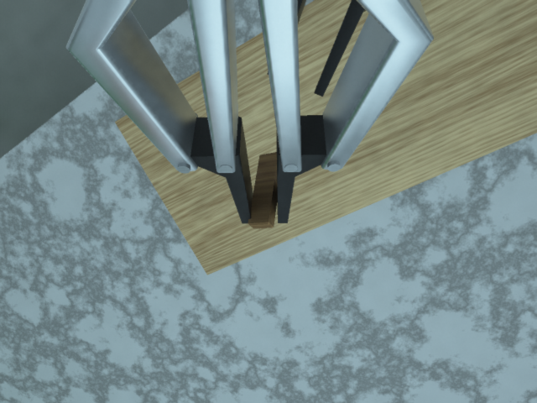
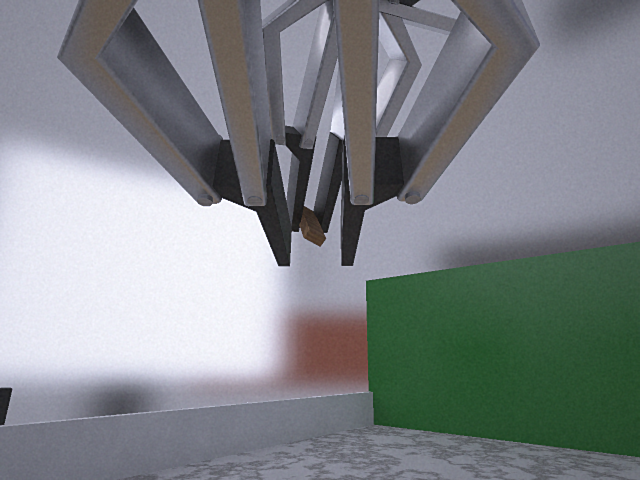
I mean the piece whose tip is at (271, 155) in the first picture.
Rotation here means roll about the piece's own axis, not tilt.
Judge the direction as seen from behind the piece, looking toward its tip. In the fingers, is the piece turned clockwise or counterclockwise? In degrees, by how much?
counterclockwise, 24°

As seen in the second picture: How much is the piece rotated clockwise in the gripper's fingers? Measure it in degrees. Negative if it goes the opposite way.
+24
